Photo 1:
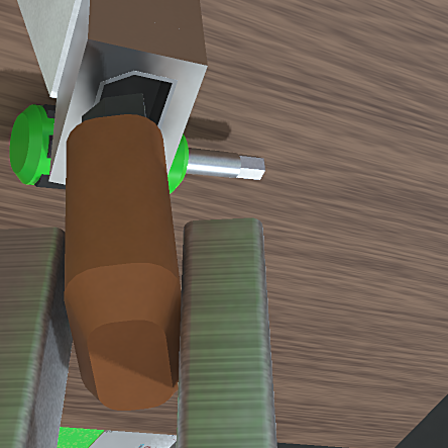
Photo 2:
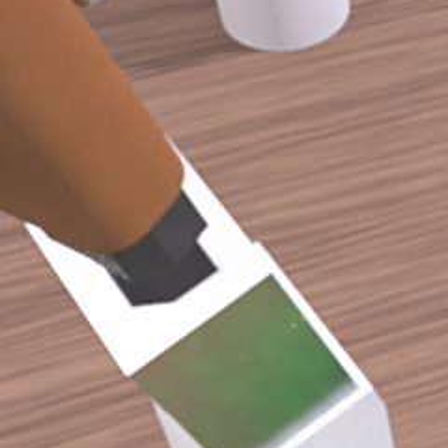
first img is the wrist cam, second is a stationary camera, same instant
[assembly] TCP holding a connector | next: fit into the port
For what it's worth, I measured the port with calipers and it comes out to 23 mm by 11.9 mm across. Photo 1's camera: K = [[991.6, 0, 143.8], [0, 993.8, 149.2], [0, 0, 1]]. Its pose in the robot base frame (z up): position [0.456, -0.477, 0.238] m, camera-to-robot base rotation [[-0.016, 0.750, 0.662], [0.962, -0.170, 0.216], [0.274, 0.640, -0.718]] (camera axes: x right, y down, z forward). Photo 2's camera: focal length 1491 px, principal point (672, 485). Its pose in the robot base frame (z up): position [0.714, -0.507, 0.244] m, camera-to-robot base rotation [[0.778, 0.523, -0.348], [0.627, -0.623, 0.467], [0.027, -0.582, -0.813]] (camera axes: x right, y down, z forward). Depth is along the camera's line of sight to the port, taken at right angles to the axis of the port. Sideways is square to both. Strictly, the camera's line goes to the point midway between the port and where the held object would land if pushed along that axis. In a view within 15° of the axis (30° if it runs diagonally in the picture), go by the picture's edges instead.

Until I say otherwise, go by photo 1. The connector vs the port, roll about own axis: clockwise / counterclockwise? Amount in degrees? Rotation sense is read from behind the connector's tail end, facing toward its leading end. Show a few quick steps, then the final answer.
Across its leading end, its midline runs from (88, 150) to (149, 142)
Matched to the port, that would run from (88, 140) to (148, 151)
So it's rolled about 21° counterclockwise
Answer: 21 degrees counterclockwise
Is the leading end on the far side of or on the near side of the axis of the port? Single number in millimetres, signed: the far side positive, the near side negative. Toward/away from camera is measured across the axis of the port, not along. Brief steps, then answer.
Photo 1: leading end at (118, 146), port at (124, 126)
Photo 2: leading end at (120, 229), port at (143, 244)
Let g be the gap along the axis, d the offset away from photo 1's camera, and s the offset to the right in photo 1
s ≈ -1.1 mm
In photo 1 it looks 3.7 mm out along the axis: 0.59 g + 0.81 d = 3.7
In photo 2 it looks 3.1 mm out along the axis: 0.72 g - 0.68 d + 0.13 s = 3.1
Solving: g = 5.2 mm, d = 0.8 mm
Answer: 0.8
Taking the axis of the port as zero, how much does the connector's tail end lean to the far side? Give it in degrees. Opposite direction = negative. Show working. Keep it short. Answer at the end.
If it were straight, the connector would be seen about 37° from end-on
It's seen about 37° from end-on
Its tail end leans 37 - 37 = 0°
Answer: 0
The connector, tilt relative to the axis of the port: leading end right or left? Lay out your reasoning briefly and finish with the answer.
Leading end at (118, 146)
50 mm back along its center line: (130, 357)
If it were straight, that would be at (116, 358)
The difference has a component of 13.6 px right
At about 6.99 px/mm, that's 13.6 / 6.99 = 1.9 mm
Its tail end leans asin(1.9 / 50) = 2° that way, so its leading end points left
Answer: left
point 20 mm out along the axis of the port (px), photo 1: (124, 195)
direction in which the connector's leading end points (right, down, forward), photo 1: [-0.05, -0.60, 0.79]
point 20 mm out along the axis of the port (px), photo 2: (59, 147)
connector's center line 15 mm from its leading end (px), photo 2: (58, 152)
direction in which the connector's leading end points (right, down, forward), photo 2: [0.17, 0.47, 0.87]
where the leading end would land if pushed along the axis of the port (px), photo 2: (141, 253)
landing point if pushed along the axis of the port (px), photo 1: (118, 129)
